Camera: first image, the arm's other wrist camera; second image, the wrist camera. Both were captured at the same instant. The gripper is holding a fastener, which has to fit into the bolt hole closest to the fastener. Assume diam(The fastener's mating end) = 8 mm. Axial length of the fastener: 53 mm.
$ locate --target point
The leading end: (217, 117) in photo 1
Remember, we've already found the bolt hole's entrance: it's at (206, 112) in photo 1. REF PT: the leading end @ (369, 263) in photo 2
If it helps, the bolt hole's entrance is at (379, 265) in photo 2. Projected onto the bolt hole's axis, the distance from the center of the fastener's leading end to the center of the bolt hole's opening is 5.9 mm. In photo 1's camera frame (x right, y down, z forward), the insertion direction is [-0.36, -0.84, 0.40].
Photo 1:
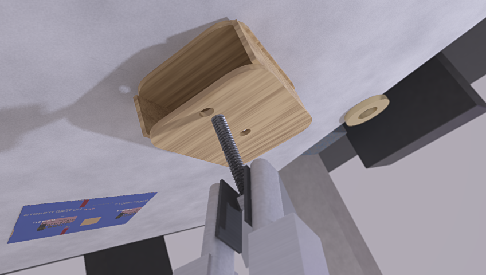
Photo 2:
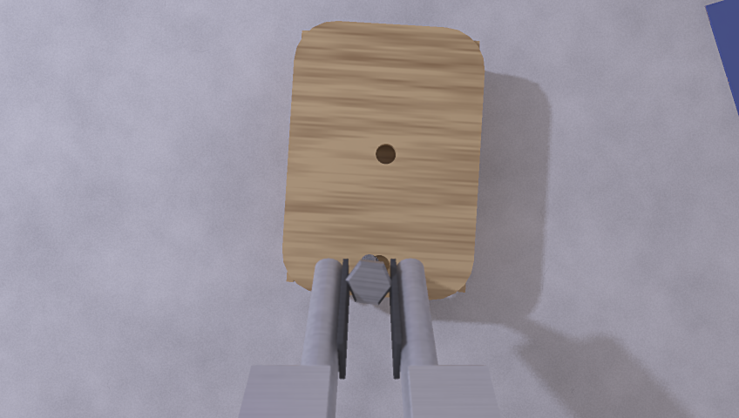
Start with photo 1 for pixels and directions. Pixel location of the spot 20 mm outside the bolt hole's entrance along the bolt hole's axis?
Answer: (218, 142)
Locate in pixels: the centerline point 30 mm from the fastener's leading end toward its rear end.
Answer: (236, 165)
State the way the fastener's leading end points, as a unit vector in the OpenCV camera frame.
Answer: [-0.36, -0.84, 0.40]
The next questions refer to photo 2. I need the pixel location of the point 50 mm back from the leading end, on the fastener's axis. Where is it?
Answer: (369, 281)
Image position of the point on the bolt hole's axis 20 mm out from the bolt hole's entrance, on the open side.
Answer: (380, 271)
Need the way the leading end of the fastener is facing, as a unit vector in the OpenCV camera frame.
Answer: [0.00, 0.01, 1.00]
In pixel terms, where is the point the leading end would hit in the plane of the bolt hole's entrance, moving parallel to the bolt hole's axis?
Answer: (369, 261)
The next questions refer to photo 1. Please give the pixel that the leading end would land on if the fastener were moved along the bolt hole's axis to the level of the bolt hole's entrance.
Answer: (214, 109)
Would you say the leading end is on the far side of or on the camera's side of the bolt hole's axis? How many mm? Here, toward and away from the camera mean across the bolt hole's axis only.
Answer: Camera's side, 0.6 mm
